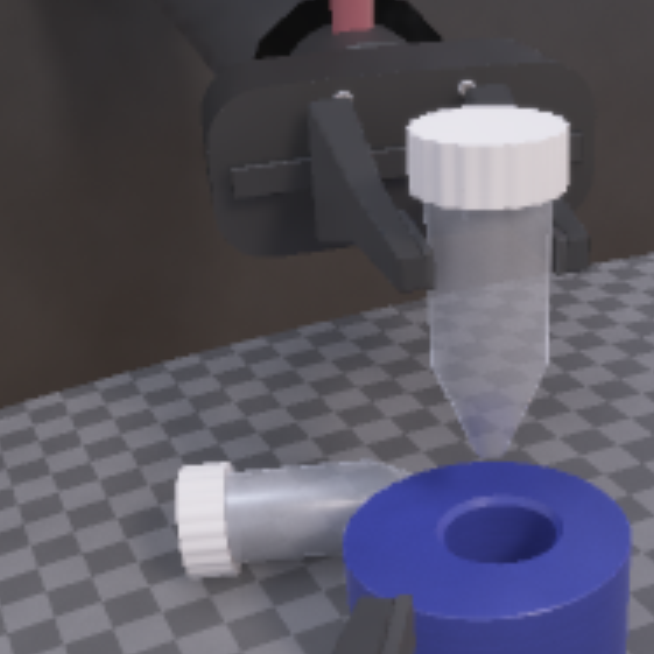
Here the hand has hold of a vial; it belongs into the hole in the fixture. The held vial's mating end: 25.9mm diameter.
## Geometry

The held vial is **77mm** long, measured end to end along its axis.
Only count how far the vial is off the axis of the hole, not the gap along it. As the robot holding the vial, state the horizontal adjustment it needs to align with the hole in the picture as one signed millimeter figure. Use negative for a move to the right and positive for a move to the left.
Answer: -1.6 mm
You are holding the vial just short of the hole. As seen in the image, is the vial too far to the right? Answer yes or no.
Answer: No
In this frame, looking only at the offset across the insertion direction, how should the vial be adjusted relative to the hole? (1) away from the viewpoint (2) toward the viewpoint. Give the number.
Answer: 2
